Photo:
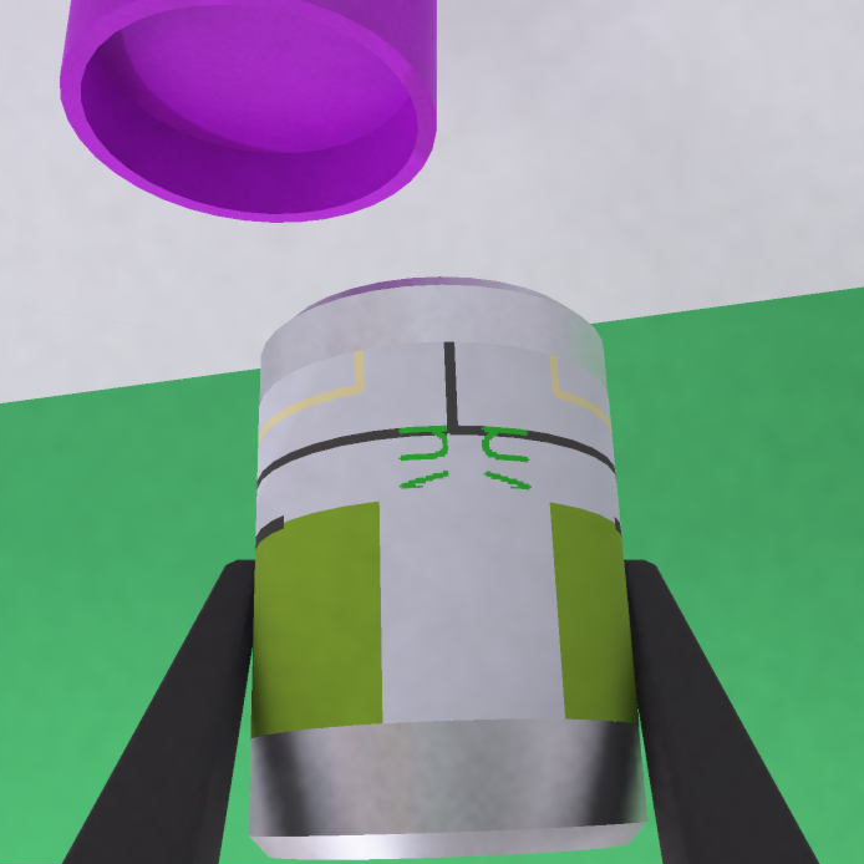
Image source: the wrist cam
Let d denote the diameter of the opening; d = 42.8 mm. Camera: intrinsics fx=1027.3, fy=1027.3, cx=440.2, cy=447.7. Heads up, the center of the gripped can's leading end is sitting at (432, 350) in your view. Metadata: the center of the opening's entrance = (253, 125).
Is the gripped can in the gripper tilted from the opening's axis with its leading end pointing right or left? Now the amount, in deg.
2° left
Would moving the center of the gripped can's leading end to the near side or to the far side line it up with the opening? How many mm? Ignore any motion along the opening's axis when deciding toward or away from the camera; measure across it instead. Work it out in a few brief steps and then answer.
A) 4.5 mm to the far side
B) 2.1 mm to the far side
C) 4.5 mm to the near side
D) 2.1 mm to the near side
Leading end at (432, 350), opening at (253, 125)
Gap along the axis ≈ 32.9 mm
Pushed straight in, it lands at (432, 116)
Its miss has a component of 21.5 px to the near side
Scale that way ≈ 4.82 px/mm
Offset = 21.5 / 4.82 = 4.5 mm
=> A
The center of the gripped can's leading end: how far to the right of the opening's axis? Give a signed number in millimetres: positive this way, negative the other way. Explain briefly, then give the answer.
Leading end at (432, 350), opening at (253, 125)
Gap along the axis ≈ 32.9 mm
Pushed straight in, it lands at (432, 116)
Its miss has a component of 179.0 px right
Scale that way ≈ 7.79 px/mm
Offset = 179.0 / 7.79 = 23.0 mm
=> 23.0
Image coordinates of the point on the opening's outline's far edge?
(261, 213)
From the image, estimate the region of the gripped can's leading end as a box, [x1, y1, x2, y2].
[280, 276, 583, 406]
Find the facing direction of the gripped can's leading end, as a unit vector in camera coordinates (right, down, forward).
[-0.03, -0.94, 0.33]
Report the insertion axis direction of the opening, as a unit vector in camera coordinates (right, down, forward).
[0.00, -0.95, 0.32]
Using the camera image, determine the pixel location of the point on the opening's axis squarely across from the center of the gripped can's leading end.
(237, 356)
